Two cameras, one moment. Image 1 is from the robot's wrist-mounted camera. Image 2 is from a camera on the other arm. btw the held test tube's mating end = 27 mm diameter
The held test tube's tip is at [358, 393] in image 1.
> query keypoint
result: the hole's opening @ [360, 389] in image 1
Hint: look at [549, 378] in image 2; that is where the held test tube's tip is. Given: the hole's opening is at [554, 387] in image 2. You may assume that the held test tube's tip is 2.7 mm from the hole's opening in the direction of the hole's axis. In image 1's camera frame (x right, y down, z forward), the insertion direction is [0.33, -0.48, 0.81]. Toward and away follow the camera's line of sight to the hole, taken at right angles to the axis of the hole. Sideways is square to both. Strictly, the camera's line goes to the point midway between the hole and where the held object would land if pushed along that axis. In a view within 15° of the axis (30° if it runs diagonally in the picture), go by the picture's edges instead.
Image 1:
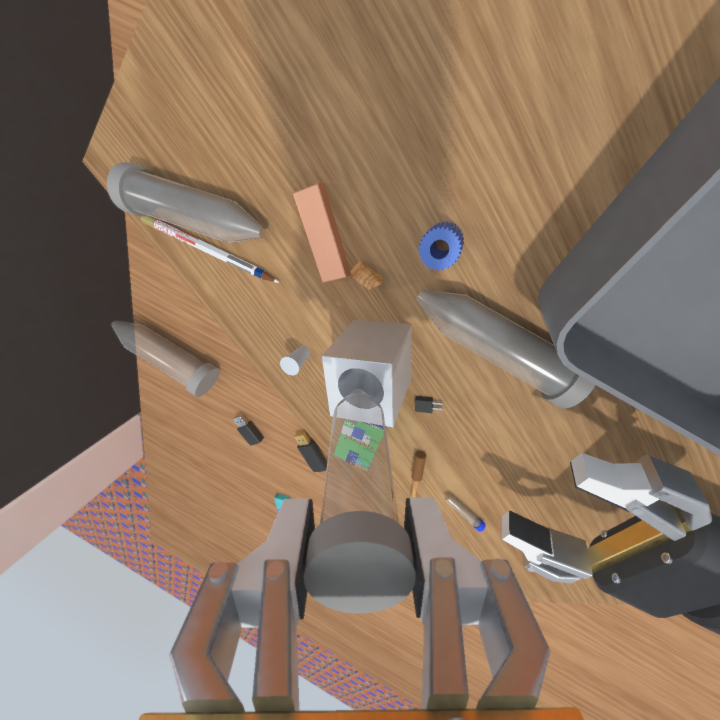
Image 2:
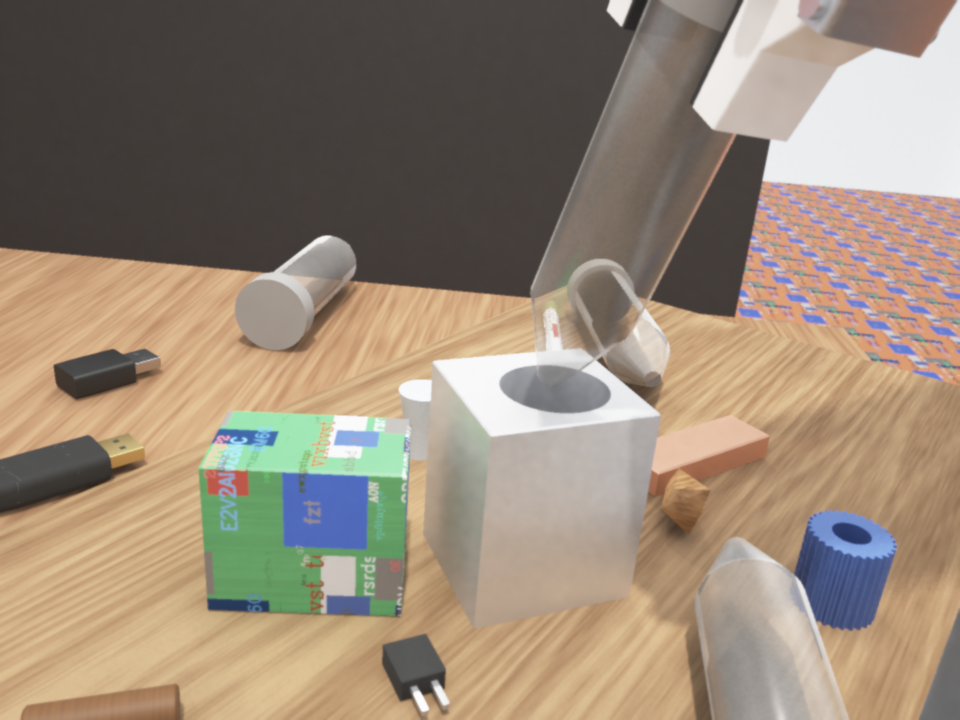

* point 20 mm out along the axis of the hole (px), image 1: [348, 409]
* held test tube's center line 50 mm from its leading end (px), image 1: [358, 448]
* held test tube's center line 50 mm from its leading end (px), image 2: [624, 218]
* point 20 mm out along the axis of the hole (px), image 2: [563, 316]
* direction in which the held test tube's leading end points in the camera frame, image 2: [-0.28, 0.73, 0.62]
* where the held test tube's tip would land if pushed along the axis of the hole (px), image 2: [548, 387]
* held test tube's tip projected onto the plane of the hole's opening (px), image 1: [359, 391]

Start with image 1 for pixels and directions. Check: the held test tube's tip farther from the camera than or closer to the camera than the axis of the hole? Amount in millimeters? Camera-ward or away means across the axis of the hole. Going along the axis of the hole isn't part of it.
farther, 1.6 mm

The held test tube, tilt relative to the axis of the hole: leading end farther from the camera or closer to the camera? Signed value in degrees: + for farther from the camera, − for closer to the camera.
15

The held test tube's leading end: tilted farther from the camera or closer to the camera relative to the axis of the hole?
farther
